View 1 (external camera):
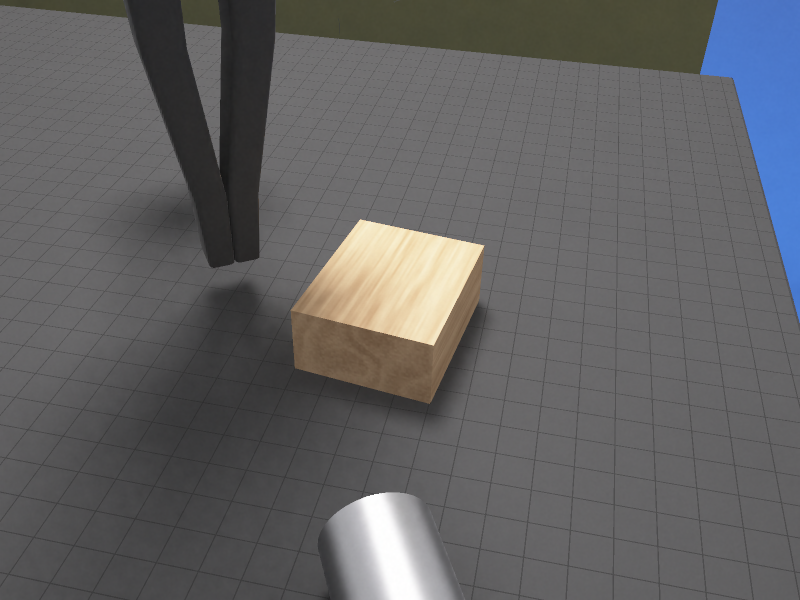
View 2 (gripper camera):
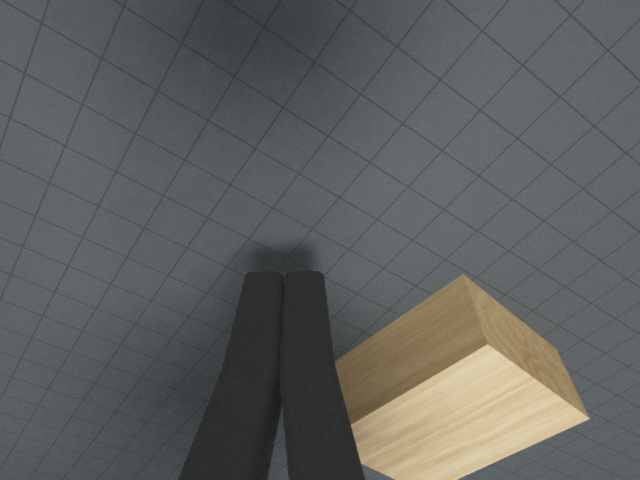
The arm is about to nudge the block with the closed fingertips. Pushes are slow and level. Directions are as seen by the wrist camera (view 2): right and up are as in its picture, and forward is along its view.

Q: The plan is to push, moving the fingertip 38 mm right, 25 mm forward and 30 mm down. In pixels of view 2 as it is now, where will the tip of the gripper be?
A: (413, 386)

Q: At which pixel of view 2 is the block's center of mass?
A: (442, 394)

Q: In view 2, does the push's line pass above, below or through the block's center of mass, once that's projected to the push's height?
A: Through it

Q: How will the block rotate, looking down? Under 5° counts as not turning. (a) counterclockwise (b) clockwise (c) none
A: c
